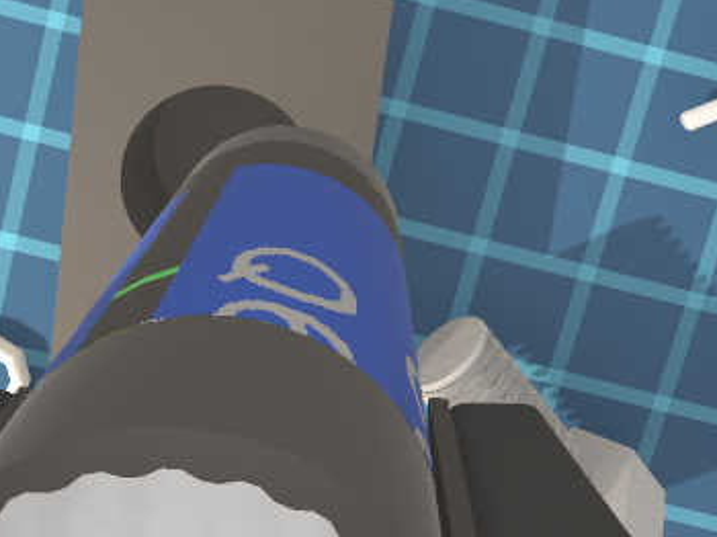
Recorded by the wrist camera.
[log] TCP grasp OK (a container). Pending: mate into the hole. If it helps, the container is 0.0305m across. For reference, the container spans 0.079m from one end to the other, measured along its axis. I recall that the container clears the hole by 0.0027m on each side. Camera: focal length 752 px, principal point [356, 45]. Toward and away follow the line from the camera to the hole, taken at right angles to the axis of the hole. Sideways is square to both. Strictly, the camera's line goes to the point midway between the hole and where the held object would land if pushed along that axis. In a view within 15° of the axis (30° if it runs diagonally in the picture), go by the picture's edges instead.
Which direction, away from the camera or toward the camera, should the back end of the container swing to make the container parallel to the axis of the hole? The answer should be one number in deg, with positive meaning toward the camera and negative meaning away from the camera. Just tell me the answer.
1

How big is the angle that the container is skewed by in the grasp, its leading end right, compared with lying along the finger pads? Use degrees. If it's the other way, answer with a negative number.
1

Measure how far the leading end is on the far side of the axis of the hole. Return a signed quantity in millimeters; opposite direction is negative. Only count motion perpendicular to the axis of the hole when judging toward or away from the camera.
-9.4

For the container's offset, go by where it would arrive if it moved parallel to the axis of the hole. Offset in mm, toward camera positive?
9.4 mm
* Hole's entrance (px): [218, 181]
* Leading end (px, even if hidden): [286, 229]
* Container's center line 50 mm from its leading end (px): [220, 493]
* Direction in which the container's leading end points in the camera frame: [0.00, -0.13, 0.99]
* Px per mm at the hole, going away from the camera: 5.3
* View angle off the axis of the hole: 19°
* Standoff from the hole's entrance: 33.9 mm
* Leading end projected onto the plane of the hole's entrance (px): [303, 163]
